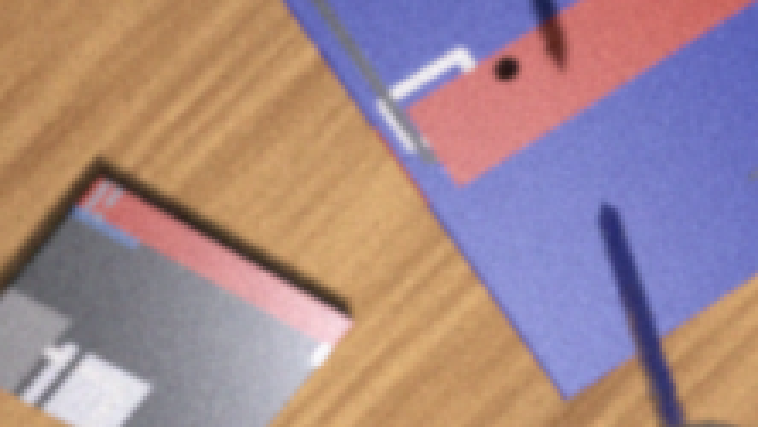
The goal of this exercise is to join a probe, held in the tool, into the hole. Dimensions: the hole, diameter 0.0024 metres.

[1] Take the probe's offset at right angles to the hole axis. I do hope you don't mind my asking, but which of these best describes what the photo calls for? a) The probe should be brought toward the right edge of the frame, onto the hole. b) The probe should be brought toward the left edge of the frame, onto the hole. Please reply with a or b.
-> b

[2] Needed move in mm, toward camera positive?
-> 10.3 mm

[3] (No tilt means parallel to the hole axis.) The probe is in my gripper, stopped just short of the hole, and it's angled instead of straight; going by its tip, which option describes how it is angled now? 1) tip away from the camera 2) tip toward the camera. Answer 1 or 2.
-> 1

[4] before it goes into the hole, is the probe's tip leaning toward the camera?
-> no

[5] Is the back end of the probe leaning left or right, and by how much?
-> Left, 3°

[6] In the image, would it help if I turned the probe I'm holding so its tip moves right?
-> No

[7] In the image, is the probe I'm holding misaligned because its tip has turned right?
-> Yes
